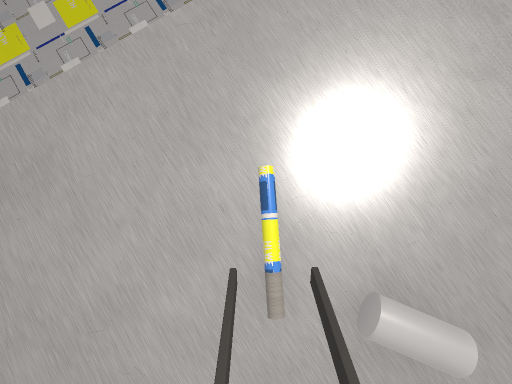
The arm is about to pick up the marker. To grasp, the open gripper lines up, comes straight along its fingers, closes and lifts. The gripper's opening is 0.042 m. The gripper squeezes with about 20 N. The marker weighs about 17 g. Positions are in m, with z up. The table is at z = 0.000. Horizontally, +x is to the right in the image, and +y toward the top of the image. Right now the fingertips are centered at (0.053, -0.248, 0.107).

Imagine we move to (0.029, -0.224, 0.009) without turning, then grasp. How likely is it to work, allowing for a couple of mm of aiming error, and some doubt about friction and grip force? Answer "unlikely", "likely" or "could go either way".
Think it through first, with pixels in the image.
Open fingertips: (219, 232) and (263, 232)
Their height above the table: 0.009 m
Way in: a finger hits the marker at (267, 243).
Answer: unlikely

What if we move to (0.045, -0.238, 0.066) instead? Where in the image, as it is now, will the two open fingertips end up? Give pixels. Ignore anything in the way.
(231, 252) and (288, 251)

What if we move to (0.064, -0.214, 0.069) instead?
(256, 220) and (313, 219)

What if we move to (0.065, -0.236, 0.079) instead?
(258, 251) and (319, 250)

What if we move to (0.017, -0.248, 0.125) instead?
(162, 282) and (246, 281)
